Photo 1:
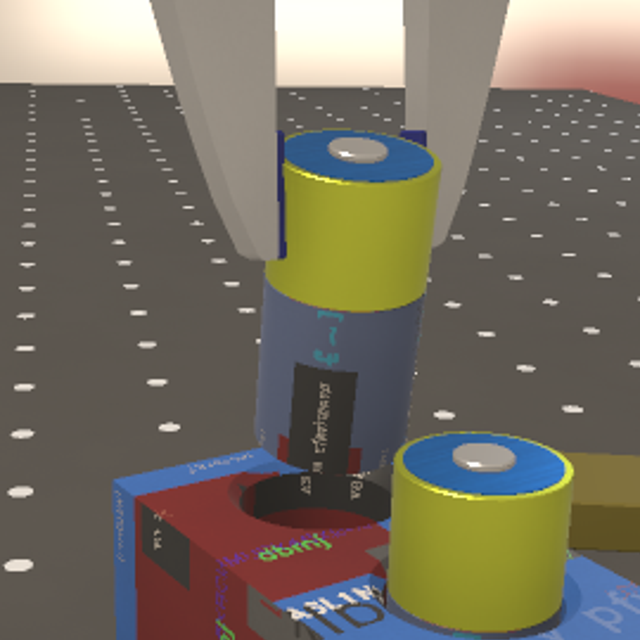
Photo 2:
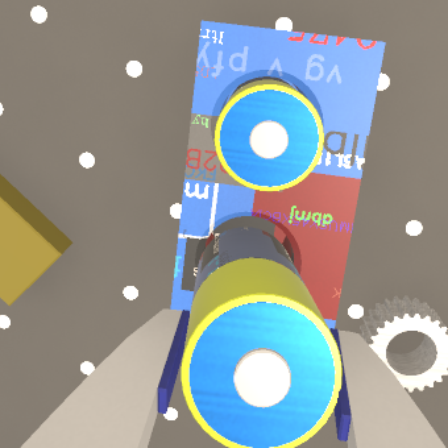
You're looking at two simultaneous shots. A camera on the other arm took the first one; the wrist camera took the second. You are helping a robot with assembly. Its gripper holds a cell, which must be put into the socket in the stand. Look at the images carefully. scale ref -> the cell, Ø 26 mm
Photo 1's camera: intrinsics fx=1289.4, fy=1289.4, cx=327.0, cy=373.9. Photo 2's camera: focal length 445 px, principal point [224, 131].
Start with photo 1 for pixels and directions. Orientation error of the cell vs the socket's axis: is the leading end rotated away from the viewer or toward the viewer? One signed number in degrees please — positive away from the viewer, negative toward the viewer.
10
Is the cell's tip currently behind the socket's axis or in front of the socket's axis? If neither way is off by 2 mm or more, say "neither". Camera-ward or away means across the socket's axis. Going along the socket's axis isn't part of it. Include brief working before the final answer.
Photo 1: leading end at [330, 435], socket at [318, 491]
Photo 2: leading end at [245, 274], socket at [247, 262]
Let g be the gap along the axis, d the offset away from photo 1's camera, and s the offset to the right in photo 1
s ≈ 1.7 mm
In photo 1 it looks 9.7 mm out along the axis: 0.92 g + 0.4 d = 9.7
In photo 2 it looks -0.7 mm across the axis (right is positive): -0.65 d - 0.76 s = -0.7
Solving: g = 10.9 mm, d = -0.9 mm
So: neither
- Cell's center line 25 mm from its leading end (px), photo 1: [343, 302]
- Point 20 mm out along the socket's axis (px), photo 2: [246, 298]
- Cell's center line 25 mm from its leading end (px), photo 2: [251, 311]
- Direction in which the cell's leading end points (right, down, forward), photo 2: [-0.01, 0.00, 1.00]
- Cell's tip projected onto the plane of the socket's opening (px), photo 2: [245, 256]
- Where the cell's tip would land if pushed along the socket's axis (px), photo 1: [328, 494]
